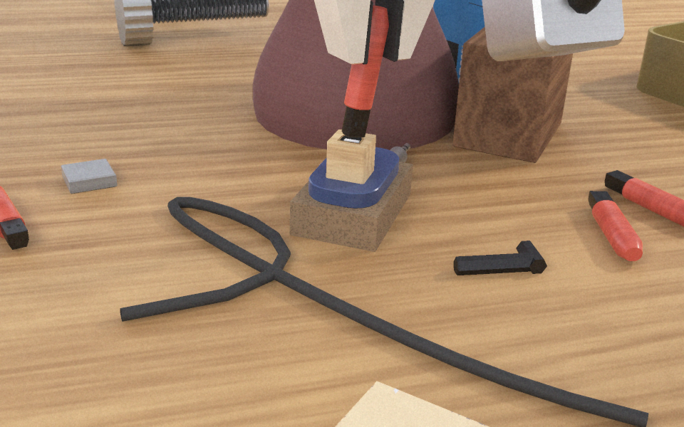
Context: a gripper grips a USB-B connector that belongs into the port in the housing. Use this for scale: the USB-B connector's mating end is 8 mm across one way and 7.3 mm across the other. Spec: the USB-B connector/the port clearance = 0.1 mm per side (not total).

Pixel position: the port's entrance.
[351, 138]
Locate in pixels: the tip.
[351, 134]
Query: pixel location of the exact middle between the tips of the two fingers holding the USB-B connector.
[369, 57]
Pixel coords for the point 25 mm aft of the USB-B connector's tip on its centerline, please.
[364, 75]
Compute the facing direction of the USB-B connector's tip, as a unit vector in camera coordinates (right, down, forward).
[-0.19, 0.91, 0.36]
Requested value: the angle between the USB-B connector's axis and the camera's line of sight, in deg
74
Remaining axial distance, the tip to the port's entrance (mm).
4 mm
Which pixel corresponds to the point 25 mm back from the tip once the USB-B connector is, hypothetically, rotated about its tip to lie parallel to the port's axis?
[354, 75]
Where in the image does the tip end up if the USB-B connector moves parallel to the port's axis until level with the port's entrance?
[351, 144]
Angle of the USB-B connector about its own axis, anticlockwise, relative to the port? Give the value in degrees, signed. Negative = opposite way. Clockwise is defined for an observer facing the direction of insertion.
51
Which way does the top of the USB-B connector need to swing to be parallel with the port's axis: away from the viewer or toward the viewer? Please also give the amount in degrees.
6 degrees toward
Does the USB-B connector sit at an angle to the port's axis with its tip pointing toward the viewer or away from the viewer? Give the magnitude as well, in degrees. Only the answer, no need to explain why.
6 degrees toward
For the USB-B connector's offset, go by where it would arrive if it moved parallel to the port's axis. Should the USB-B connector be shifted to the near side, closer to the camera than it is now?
No
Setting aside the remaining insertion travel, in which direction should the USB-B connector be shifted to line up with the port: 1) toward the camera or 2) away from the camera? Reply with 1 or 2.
2
